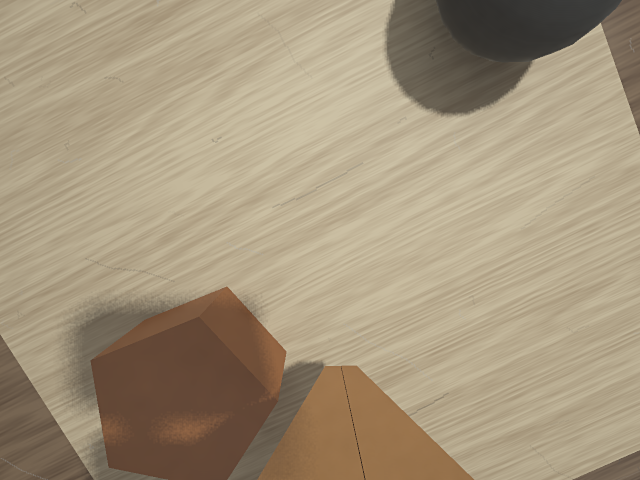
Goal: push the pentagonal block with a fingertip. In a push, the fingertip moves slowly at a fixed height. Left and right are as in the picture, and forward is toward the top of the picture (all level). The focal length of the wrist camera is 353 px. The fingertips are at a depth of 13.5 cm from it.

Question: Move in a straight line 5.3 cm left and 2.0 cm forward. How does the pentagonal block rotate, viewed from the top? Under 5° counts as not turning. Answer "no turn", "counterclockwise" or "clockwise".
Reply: counterclockwise
